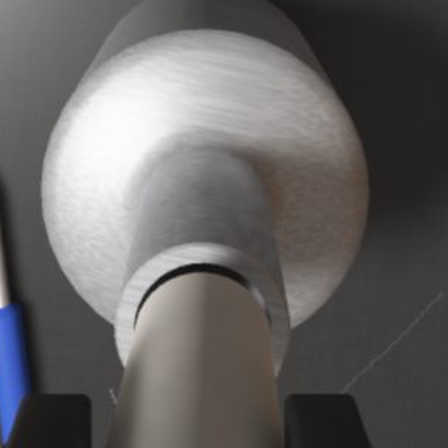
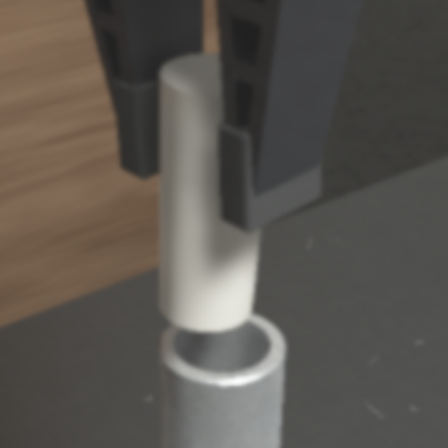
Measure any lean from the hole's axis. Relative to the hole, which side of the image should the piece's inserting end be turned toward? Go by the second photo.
Right

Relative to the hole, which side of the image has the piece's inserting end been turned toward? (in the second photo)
Left

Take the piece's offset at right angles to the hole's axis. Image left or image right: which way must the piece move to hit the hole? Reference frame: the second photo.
Image right

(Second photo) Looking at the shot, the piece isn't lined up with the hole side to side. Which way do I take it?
Right

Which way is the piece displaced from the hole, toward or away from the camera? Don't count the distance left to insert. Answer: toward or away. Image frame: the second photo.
toward

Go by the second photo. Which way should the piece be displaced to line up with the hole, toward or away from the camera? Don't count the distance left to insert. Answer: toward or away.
away
